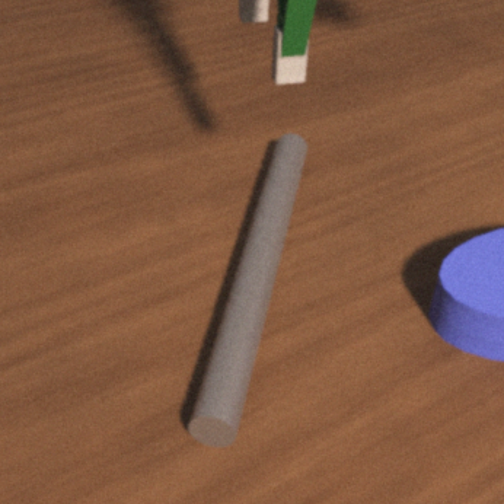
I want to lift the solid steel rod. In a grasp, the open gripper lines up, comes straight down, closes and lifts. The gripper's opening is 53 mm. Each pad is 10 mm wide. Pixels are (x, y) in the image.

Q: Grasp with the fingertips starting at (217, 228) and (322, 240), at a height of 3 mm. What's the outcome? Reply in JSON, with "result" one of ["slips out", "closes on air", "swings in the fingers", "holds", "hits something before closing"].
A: {"result": "holds"}
